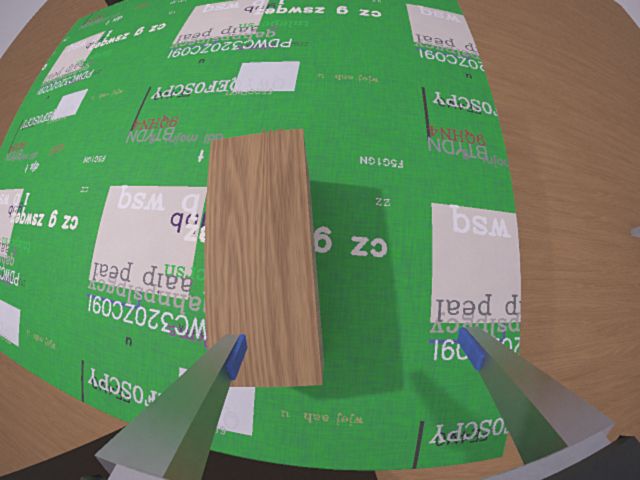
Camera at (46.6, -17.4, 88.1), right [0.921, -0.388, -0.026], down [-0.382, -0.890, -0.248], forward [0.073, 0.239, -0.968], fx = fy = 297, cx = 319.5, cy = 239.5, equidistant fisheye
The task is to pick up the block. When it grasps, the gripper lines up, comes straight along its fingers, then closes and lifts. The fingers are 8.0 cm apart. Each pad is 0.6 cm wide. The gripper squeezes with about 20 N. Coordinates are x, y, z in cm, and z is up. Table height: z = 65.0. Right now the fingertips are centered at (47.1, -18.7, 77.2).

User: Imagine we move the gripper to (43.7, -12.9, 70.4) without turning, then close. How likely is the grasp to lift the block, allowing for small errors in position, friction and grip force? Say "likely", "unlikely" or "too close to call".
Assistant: likely

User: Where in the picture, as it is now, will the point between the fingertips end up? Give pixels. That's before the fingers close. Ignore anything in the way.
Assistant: (256, 264)
